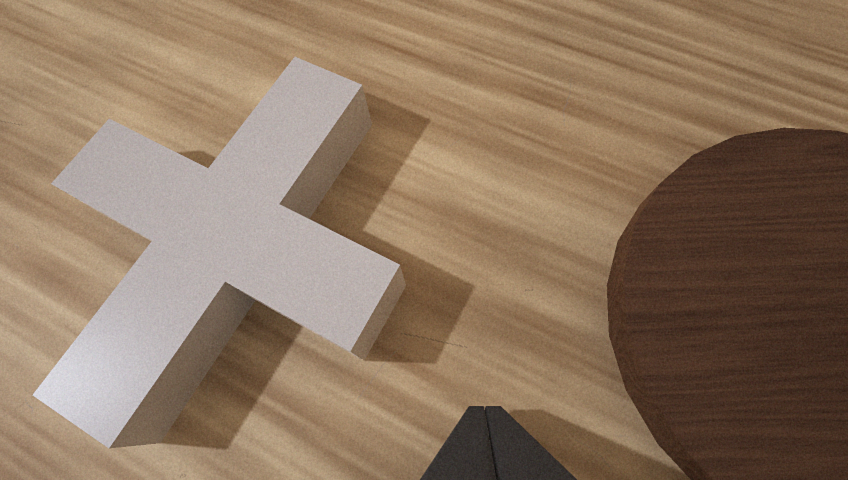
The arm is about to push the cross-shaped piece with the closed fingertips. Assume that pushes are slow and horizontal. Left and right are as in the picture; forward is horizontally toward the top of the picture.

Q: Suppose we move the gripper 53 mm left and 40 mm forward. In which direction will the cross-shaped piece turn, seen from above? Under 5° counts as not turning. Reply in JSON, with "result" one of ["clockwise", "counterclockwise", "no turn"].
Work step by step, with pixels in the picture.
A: The push goes from [484, 433] to [295, 284].
In the picture, it goes mostly left.
The center of mass is at [232, 235]. Projected to the push's height, it's at [237, 240].
The push's line passes through the center of mass.
Pushing left, through the center of mass, slides it with almost no turn.
Answer: {"result": "no turn"}

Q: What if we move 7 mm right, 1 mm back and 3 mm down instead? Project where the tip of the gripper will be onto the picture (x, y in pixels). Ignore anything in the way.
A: [510, 435]
